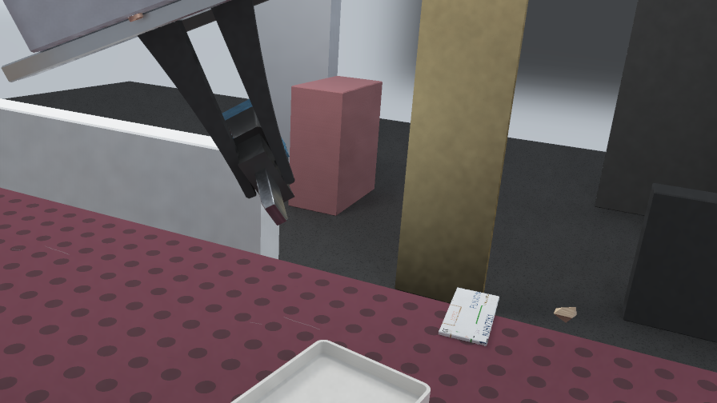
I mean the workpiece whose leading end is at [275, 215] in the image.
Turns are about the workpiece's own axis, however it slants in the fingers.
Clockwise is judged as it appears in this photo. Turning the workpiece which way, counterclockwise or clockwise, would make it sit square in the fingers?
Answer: Clockwise
